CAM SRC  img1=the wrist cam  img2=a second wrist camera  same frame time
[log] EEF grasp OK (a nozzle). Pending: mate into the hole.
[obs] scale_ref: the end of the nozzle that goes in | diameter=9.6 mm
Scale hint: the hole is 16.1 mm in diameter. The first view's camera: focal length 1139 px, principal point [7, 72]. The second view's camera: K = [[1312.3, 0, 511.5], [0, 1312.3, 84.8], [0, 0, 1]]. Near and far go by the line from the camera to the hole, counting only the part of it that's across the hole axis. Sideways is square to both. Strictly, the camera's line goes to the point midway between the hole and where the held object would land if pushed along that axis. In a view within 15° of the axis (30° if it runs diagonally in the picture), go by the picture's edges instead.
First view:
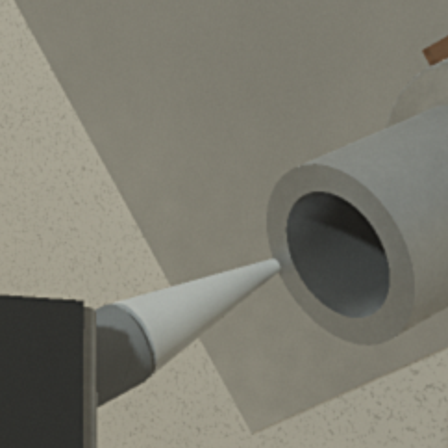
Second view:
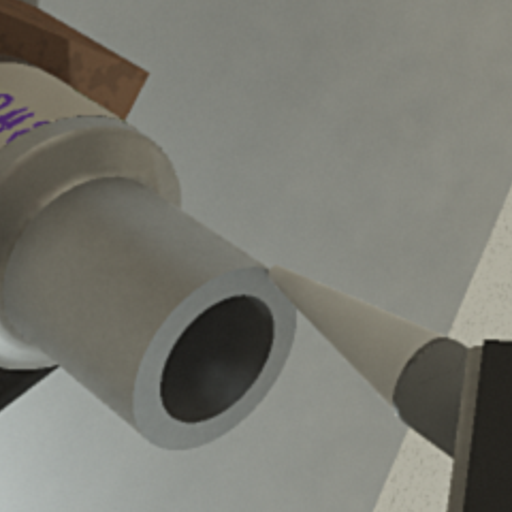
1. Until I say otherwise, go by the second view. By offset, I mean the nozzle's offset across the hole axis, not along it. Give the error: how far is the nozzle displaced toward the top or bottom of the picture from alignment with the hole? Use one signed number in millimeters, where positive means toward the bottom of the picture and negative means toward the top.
-11.3 mm
